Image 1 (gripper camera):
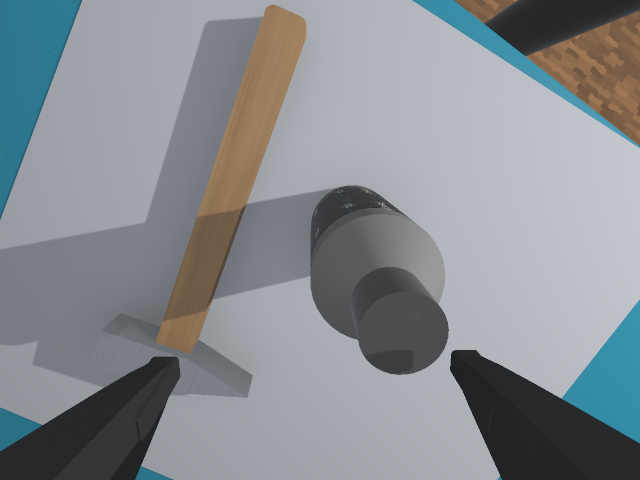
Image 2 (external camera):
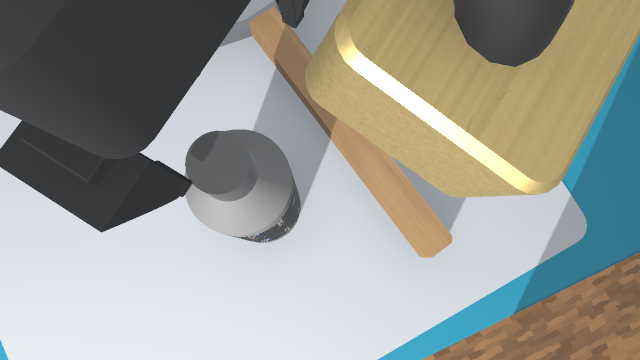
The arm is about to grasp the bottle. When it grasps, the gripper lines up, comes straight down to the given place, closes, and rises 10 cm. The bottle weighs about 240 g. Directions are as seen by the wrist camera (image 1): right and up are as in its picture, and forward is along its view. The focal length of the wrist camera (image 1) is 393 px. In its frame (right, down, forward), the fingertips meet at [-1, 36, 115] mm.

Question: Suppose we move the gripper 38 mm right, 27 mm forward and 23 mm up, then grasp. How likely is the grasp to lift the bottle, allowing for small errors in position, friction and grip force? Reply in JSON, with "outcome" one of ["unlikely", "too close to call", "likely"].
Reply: {"outcome": "too close to call"}
